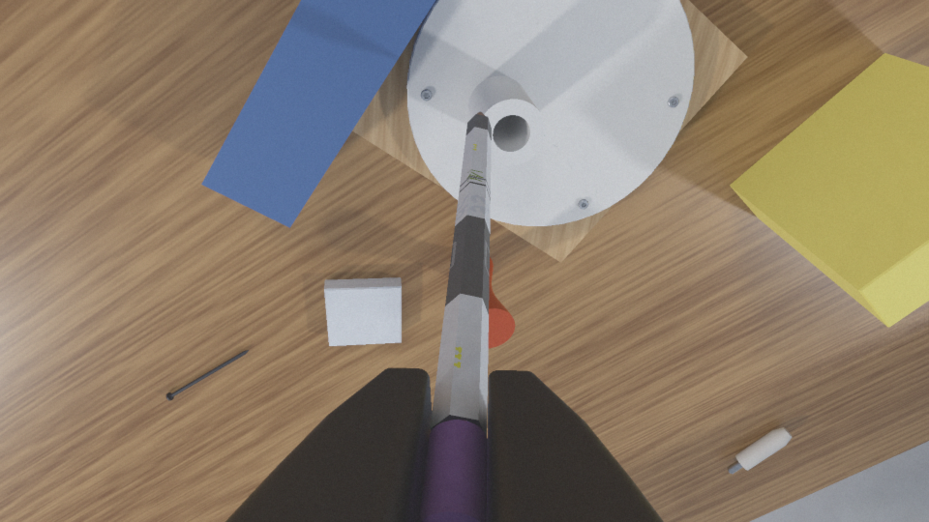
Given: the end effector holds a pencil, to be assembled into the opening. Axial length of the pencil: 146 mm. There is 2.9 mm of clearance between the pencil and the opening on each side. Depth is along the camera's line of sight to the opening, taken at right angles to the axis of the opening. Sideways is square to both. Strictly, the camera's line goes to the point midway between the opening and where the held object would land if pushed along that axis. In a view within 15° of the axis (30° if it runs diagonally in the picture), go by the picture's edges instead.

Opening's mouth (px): (511, 133)
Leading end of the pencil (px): (480, 112)
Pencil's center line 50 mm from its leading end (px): (476, 175)
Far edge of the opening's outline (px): (518, 149)
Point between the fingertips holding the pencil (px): (459, 408)
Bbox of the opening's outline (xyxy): [492, 115, 530, 151]
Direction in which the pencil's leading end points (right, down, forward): [0.05, -0.54, 0.84]
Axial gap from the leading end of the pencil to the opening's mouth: 9 mm
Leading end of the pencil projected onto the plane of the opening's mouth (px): (477, 104)

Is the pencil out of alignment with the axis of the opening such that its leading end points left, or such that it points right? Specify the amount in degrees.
Right, 8°

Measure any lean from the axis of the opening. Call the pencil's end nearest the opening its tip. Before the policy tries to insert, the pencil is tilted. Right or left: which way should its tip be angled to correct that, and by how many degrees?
Left, 8 degrees

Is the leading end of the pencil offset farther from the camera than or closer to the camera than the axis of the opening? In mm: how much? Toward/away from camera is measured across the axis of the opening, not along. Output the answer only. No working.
Closer, 15 mm

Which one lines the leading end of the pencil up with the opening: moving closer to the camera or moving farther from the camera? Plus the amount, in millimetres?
Farther, 15 mm

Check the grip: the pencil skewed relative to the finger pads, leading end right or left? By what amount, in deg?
0°
